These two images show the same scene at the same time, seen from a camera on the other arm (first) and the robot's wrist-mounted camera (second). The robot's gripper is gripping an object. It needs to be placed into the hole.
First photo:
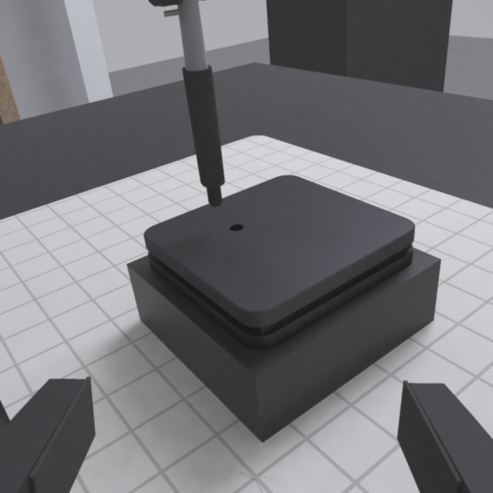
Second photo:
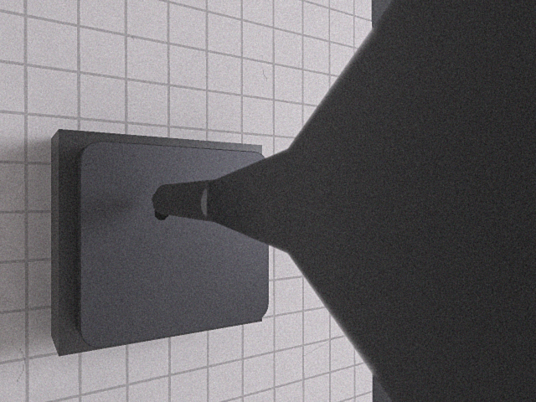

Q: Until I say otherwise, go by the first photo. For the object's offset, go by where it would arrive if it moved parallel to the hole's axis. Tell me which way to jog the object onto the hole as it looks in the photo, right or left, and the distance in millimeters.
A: Right, 6.6 millimeters

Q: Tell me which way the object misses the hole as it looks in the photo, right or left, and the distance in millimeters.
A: Left, 6.6 millimeters

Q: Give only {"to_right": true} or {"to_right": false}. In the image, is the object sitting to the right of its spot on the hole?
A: {"to_right": false}

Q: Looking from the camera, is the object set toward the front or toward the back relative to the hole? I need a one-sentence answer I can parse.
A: It is set toward the back.

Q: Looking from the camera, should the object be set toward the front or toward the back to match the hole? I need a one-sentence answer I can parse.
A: It should be set toward the front.

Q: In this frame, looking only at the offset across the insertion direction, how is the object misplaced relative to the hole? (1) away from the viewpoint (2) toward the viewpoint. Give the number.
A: 1
